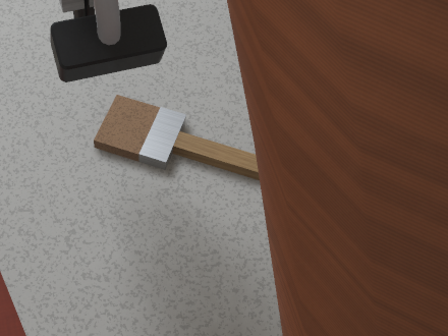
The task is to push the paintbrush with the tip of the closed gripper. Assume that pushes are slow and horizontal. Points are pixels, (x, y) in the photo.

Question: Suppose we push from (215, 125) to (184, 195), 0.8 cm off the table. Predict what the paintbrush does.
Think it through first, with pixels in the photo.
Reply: In the photo, it goes mostly down.
The center of mass is at (178, 143).
The push's line passes right of the center of mass.
Pushing down, right of the center of mass, turns it clockwise.
Answer: It slides, and turns clockwise by about 45° (seen from above).
